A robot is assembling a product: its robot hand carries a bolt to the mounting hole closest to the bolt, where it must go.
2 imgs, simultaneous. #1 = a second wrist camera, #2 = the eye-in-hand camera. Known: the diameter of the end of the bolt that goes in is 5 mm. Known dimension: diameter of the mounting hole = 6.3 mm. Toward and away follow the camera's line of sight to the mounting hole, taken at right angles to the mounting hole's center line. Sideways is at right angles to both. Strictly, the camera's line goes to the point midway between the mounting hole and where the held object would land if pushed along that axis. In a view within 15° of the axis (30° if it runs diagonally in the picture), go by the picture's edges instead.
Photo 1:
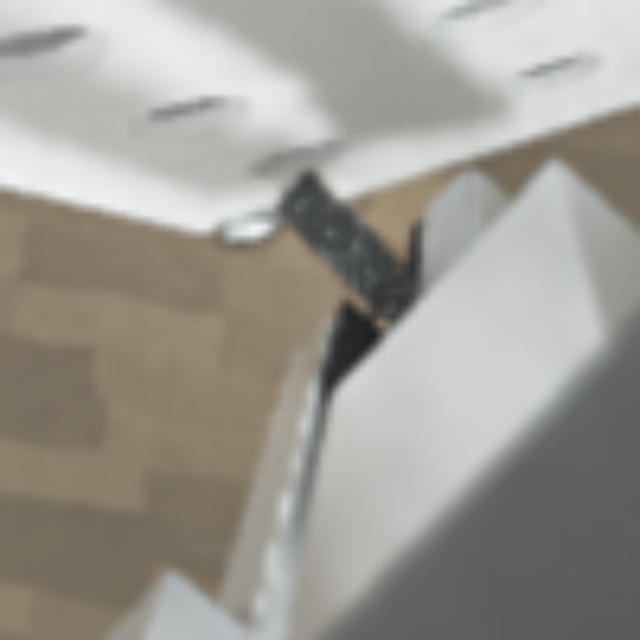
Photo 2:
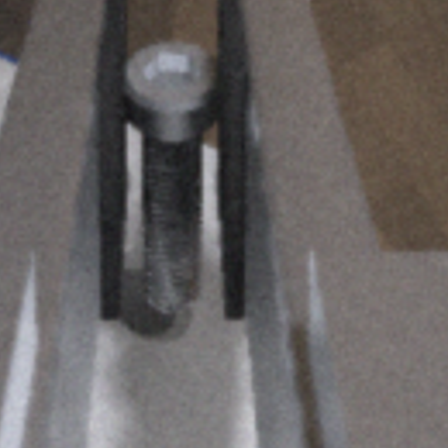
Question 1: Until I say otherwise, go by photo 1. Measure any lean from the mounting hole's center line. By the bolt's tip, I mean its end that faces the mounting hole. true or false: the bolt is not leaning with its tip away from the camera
false
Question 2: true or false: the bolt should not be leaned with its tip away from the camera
true
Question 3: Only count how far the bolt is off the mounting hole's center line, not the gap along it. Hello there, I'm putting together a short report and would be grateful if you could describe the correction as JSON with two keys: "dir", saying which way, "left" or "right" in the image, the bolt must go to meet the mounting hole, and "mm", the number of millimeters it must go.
{"dir": "right", "mm": 1.1}
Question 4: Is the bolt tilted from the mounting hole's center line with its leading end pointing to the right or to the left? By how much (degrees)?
Left, 29°
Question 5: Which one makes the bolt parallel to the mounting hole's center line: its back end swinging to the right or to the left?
Left
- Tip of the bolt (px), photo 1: (293,189)
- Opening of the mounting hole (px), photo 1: (300,159)
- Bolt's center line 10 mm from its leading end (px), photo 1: (381,279)
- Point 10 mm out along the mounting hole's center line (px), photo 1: (331,282)
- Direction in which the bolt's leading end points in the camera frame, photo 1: [-0.69, -0.69, 0.22]
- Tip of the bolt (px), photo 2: (172,290)
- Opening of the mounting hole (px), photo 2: (149,295)
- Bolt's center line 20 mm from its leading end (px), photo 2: (172,116)
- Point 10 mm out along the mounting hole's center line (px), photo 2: (206,234)
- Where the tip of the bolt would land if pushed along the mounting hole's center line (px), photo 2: (160,302)
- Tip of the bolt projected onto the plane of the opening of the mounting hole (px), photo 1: (286,163)
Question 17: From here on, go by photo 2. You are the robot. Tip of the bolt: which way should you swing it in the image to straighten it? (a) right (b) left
b
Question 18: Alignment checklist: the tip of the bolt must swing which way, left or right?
left
